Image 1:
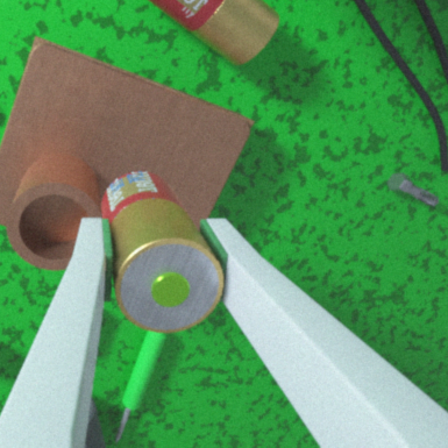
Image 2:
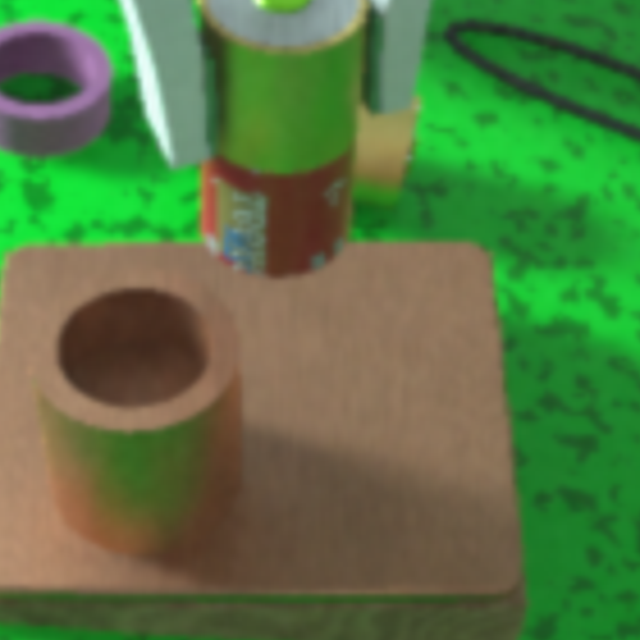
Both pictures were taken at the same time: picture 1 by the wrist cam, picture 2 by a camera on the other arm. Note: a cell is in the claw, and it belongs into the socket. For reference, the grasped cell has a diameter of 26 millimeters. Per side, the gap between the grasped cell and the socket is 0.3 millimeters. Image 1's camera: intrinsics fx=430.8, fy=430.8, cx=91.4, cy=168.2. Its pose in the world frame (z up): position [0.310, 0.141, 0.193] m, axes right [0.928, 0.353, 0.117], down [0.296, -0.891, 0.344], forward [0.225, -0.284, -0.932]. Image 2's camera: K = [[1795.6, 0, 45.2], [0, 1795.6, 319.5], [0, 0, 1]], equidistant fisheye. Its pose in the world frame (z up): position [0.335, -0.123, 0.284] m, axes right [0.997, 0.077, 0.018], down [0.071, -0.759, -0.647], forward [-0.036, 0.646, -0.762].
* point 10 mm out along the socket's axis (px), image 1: [52, 240]
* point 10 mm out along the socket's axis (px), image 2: [130, 307]
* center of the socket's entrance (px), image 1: [54, 228]
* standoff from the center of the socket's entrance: 7.2 mm
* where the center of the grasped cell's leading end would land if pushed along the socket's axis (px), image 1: [136, 198]
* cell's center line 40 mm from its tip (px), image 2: [281, 47]
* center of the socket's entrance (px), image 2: [134, 346]
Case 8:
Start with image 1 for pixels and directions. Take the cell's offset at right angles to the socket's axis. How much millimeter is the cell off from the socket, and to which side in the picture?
30.4 mm to the right
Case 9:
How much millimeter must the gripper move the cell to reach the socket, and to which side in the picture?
30.4 mm to the left
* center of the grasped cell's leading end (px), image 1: [138, 206]
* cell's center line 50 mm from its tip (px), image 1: [169, 288]
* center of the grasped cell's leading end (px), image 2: [275, 224]
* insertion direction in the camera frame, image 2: [0.09, 0.65, 0.75]
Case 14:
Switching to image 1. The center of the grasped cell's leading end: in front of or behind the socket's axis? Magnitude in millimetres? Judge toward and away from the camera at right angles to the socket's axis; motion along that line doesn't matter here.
in front, 10.2 mm
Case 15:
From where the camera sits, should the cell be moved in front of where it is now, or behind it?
behind
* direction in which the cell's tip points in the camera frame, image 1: [-0.04, -0.30, 0.95]
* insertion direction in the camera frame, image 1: [-0.01, -0.31, 0.95]
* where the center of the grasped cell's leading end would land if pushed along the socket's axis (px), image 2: [275, 252]
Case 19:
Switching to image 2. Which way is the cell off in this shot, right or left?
It's off to the right.
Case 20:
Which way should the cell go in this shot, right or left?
It should go left.
